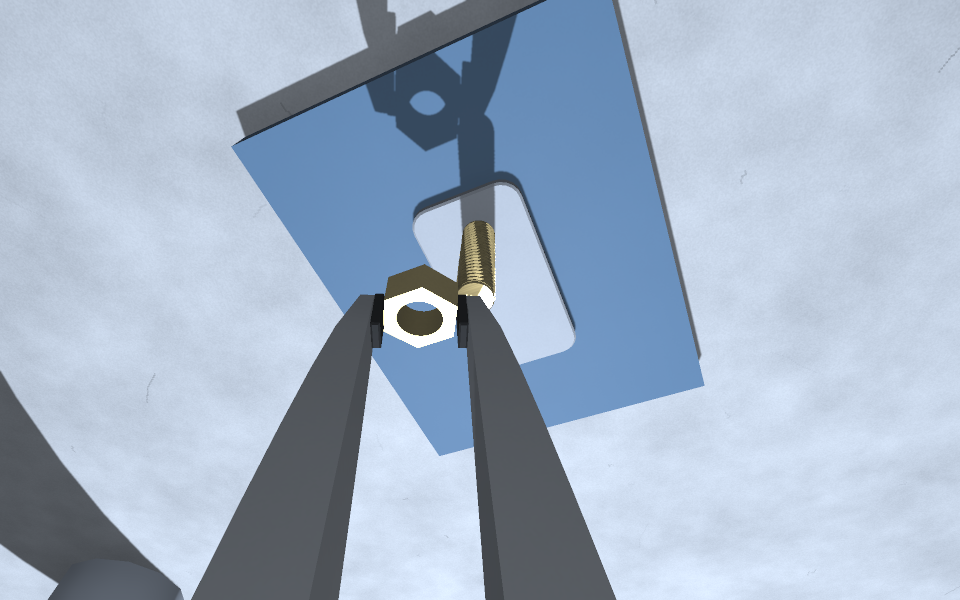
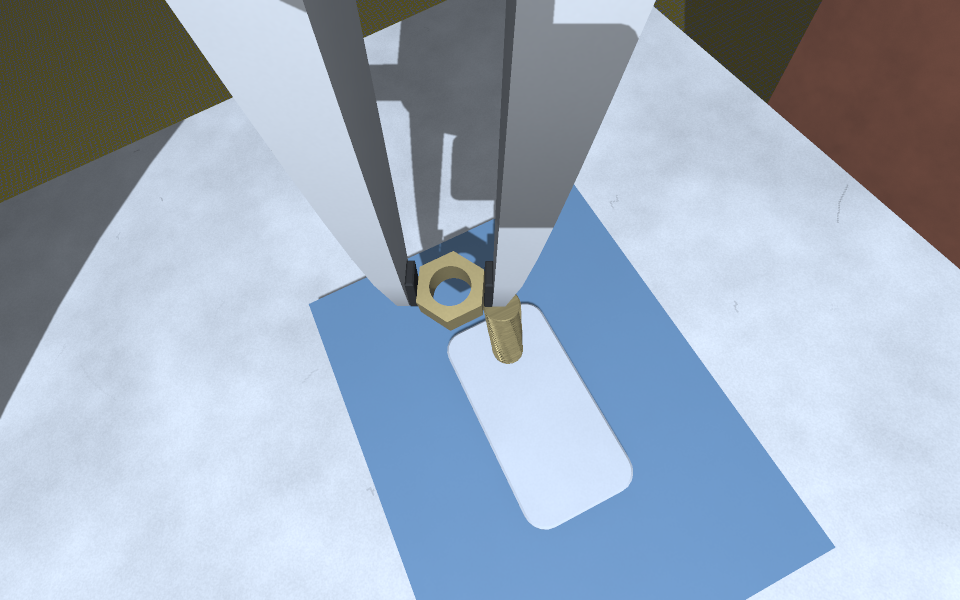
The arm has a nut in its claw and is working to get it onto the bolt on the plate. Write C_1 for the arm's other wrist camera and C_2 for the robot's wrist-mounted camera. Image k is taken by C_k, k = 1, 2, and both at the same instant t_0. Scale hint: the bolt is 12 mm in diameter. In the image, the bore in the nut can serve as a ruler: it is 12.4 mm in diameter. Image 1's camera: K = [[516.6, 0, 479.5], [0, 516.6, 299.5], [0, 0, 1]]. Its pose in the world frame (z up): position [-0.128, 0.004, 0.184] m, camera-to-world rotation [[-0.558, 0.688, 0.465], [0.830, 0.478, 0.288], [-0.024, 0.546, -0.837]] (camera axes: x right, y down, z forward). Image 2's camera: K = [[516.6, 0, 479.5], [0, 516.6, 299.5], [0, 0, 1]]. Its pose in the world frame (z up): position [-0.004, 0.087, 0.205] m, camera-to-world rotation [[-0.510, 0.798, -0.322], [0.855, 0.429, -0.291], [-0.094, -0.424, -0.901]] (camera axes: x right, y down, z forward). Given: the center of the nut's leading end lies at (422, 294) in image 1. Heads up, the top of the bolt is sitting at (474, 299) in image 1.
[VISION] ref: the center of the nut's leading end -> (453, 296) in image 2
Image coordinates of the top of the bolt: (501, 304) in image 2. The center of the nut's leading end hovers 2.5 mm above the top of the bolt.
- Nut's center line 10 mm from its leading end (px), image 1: (419, 318)
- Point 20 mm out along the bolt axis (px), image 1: (472, 341)
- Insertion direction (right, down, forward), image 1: [0.02, -0.55, 0.84]
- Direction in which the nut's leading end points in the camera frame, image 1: [-0.02, -0.65, 0.76]
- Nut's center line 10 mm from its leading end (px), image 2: (450, 286)
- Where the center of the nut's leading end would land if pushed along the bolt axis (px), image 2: (454, 300)
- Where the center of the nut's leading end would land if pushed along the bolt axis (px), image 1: (423, 290)
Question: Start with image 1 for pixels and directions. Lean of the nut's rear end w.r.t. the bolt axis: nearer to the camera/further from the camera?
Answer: Further
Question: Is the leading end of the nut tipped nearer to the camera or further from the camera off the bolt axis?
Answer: Nearer
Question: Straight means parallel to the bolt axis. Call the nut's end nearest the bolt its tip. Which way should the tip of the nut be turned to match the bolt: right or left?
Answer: Right
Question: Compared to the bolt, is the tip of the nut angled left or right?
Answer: Left.
